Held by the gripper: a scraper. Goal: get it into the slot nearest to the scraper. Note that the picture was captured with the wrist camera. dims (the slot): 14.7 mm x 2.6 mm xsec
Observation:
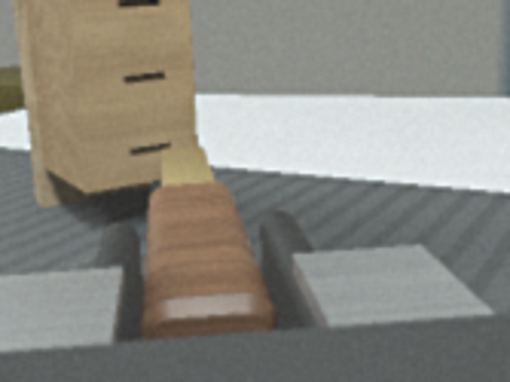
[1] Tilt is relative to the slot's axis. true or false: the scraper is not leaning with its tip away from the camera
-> false

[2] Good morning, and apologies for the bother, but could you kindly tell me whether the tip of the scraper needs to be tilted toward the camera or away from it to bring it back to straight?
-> Toward

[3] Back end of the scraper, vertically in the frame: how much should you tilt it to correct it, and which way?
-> 10°, up

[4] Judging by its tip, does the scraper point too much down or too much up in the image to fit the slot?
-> up

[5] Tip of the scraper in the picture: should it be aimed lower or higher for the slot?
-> lower

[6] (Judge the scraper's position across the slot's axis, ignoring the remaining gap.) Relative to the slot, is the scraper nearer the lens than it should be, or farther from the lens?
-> Farther

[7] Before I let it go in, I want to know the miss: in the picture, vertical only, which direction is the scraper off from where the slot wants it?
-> Up
